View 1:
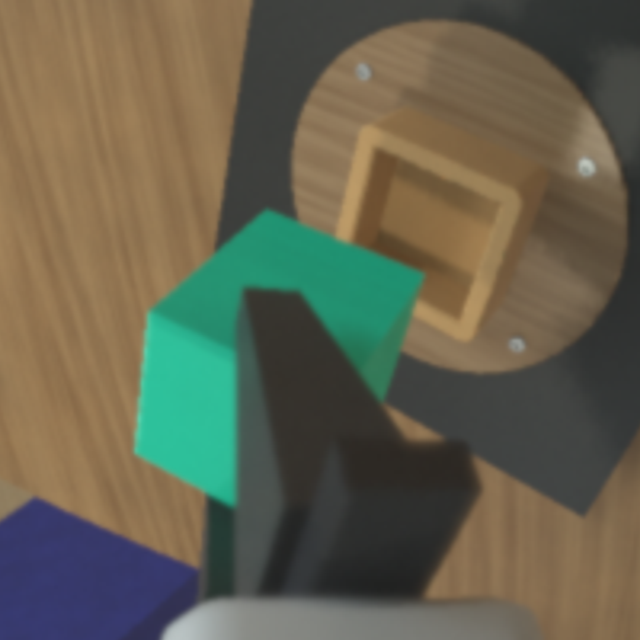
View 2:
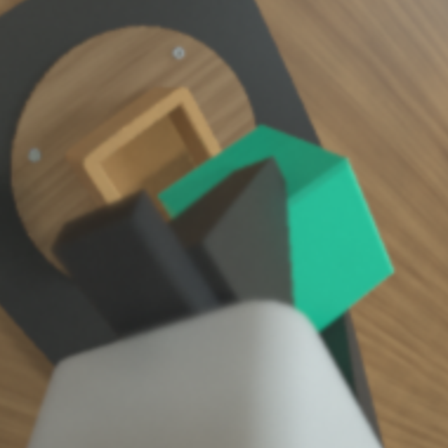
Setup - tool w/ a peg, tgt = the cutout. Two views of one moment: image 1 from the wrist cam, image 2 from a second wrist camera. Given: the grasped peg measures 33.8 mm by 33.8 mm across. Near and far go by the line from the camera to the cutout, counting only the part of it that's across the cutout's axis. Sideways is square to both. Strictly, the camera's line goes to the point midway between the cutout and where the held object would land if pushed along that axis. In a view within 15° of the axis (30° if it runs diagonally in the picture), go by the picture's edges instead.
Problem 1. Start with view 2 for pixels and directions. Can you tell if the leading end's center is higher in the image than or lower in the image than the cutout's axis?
Lower

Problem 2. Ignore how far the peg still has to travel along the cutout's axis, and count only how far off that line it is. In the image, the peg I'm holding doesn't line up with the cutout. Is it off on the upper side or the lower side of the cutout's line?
lower

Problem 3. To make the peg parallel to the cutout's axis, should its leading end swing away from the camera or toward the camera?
Toward

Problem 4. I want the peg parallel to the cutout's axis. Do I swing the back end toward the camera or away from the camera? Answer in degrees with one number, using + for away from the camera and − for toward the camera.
5

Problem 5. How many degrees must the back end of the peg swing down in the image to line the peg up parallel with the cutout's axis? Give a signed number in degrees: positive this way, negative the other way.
-7

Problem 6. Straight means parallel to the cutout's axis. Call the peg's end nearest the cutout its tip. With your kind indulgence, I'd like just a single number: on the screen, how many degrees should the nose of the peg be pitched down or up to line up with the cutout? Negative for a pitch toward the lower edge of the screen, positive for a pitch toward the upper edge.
-7°

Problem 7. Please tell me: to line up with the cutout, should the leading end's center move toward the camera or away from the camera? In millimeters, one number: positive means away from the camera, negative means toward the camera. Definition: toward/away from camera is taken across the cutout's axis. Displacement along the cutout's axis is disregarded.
-1.1
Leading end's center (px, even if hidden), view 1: (329, 307)
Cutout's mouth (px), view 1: (418, 236)
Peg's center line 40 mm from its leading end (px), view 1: (233, 421)
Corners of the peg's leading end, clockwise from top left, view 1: (273, 214), (420, 273), (380, 395), (250, 335)
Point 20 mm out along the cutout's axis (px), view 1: (380, 267)
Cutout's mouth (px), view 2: (166, 174)
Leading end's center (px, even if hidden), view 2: (235, 207)
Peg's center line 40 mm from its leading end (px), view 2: (309, 257)
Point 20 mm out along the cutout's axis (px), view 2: (193, 183)
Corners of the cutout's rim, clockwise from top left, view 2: (100, 164), (181, 104), (225, 184), (152, 243)
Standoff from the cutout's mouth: 45.0 mm
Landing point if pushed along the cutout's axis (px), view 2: (166, 181)
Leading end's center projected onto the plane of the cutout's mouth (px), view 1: (424, 230)

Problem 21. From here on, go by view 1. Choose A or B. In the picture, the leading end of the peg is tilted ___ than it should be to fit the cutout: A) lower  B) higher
B

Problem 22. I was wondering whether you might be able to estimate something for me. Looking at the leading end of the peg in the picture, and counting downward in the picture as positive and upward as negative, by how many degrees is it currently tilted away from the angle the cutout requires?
-8°

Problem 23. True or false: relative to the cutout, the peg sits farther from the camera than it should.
False

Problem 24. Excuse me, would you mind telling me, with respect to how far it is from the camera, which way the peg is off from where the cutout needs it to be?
Too near the camera
